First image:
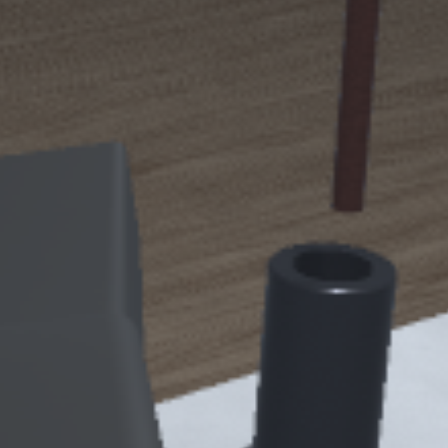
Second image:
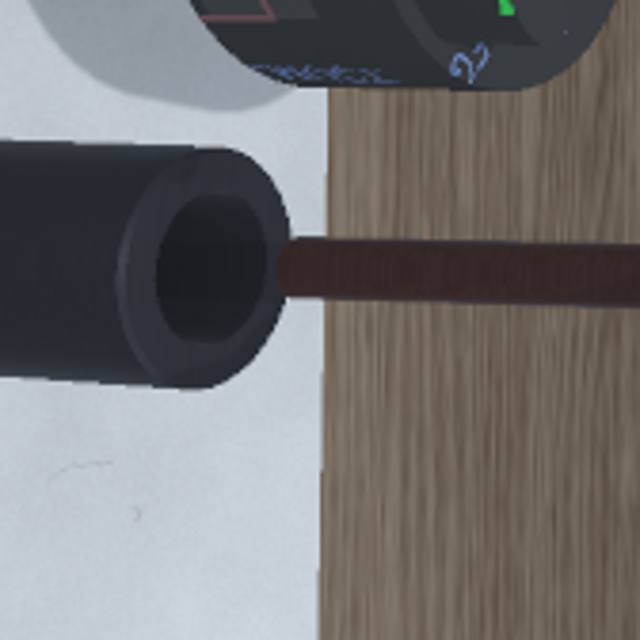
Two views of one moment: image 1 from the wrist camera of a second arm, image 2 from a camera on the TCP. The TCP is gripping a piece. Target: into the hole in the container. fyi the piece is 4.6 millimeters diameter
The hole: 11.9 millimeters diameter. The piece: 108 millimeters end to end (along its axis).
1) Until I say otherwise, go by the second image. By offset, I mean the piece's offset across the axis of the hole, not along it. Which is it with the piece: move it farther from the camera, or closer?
Move it farther from the camera, 2.5 mm.
